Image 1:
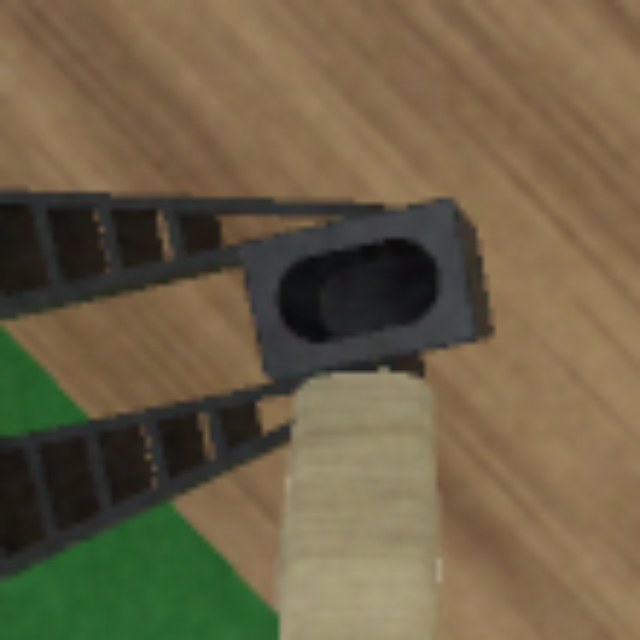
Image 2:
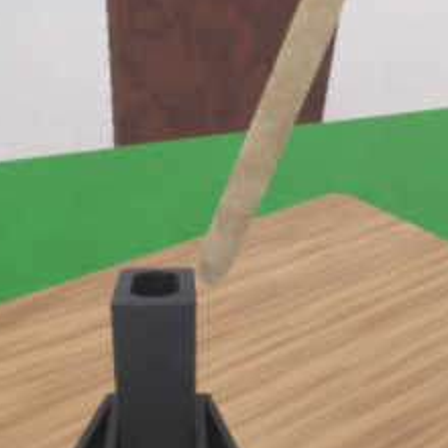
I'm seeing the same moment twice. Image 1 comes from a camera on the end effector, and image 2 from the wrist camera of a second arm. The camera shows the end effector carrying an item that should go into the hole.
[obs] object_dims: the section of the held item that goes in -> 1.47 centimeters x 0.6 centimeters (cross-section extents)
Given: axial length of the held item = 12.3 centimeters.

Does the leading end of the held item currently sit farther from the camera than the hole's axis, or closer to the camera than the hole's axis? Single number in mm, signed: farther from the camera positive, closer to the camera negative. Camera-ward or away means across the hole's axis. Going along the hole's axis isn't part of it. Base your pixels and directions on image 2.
-1.0

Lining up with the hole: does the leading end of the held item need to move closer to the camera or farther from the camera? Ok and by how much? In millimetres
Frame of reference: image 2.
farther, 1.0 mm

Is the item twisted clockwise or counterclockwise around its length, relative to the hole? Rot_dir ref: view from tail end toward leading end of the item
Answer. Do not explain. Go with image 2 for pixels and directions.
clockwise

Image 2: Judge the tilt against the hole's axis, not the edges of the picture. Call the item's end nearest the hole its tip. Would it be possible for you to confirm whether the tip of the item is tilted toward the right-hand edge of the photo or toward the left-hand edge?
It is tilted toward the left-hand edge.

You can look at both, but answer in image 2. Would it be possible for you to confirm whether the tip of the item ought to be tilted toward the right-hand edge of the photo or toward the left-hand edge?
It ought to be tilted toward the right-hand edge.

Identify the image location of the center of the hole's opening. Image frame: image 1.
(357, 291)

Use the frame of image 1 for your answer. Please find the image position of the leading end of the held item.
(364, 387)

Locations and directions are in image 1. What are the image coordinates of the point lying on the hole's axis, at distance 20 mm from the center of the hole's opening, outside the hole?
(335, 286)

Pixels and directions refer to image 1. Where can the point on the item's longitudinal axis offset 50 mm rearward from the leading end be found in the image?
(356, 622)

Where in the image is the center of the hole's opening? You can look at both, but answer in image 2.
(155, 283)

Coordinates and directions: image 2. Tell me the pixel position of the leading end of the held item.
(208, 279)

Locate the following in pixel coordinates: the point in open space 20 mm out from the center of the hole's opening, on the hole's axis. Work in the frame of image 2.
(152, 168)

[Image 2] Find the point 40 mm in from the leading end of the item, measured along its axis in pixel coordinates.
(307, 40)

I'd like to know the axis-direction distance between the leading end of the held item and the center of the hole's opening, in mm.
1.0 mm

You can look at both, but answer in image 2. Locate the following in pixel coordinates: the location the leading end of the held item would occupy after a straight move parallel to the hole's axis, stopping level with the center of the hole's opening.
(208, 284)

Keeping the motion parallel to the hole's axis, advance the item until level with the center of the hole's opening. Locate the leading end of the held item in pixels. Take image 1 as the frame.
(365, 387)
